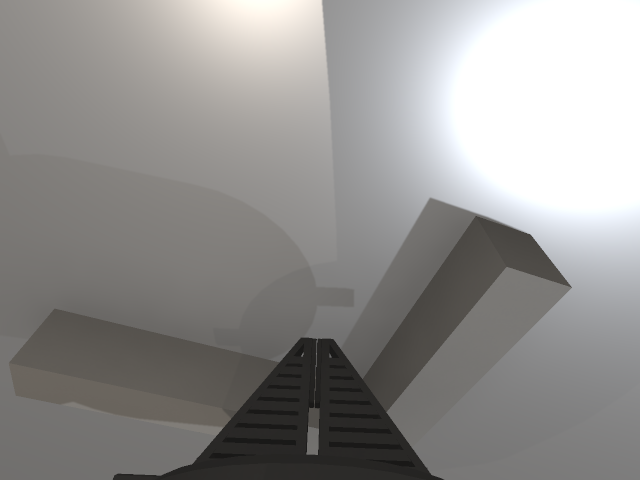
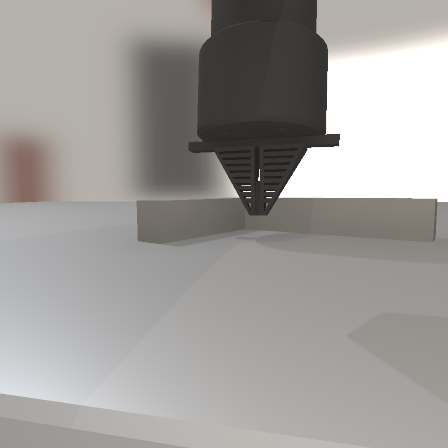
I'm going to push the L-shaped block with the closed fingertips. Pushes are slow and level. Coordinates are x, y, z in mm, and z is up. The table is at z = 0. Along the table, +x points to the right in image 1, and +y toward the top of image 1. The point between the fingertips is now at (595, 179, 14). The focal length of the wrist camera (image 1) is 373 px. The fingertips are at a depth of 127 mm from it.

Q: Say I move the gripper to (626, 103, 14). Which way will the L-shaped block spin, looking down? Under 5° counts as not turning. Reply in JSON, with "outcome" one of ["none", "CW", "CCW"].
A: {"outcome": "CW"}
